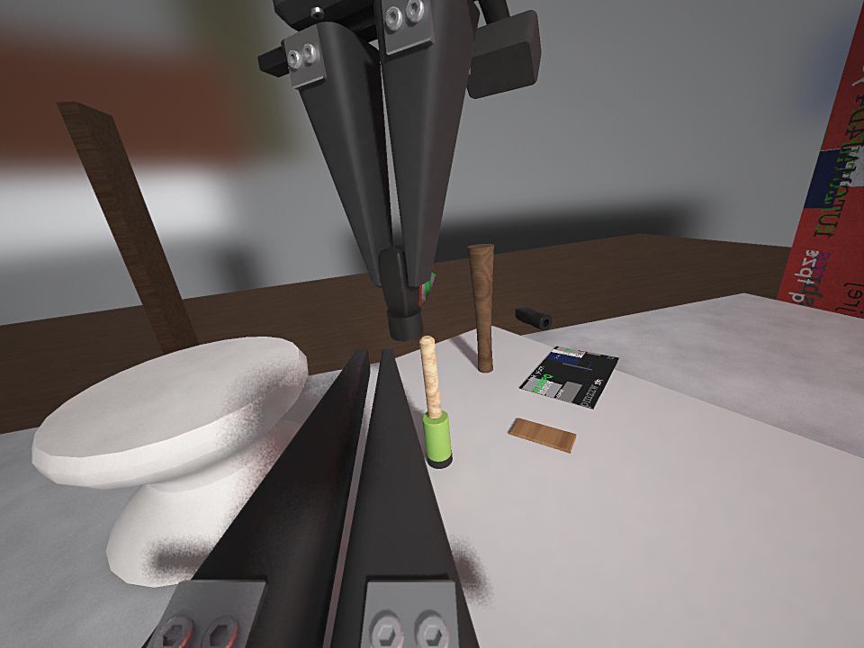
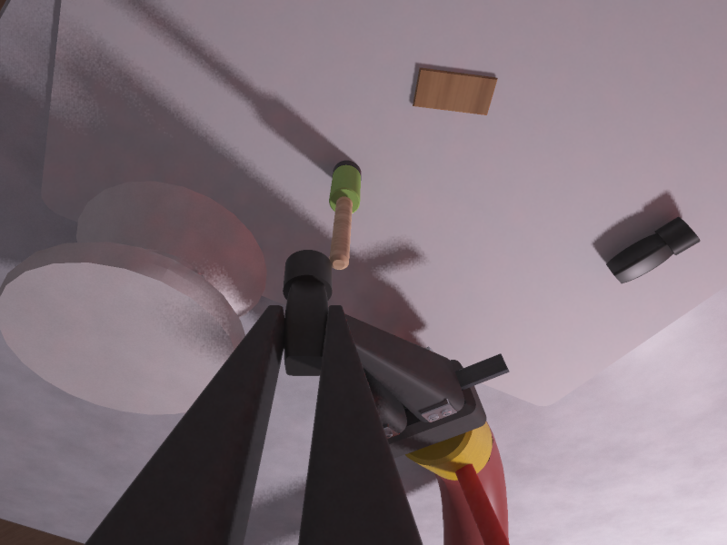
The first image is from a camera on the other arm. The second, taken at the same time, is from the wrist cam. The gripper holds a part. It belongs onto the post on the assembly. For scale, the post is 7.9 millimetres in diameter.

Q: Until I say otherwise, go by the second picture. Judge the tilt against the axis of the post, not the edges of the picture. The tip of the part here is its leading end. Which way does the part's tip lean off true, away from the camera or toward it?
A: Toward
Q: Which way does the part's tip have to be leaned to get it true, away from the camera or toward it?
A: Away
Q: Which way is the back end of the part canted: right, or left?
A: It's canted right.
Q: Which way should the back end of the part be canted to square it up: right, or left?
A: It should be canted left.
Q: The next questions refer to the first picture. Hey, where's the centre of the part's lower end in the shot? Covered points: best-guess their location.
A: x=406, y=333
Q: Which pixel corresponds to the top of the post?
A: x=426, y=337
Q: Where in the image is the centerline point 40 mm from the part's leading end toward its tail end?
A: x=397, y=260
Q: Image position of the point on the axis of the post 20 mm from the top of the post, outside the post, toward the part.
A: x=422, y=300
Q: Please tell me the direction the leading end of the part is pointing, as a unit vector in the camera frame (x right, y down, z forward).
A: [0.09, 0.87, 0.48]
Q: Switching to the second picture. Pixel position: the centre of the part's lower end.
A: x=308, y=266
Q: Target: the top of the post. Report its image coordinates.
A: x=338, y=264
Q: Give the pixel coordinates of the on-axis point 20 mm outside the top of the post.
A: x=335, y=298
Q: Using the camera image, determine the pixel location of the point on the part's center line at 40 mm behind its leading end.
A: x=305, y=352
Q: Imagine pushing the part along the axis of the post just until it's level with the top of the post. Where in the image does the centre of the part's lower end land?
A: x=309, y=264
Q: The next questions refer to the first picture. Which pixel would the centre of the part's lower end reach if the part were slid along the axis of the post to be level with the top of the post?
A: x=407, y=335
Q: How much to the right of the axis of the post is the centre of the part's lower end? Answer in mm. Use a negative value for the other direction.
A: -10
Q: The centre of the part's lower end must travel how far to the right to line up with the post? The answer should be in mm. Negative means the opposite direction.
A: 10
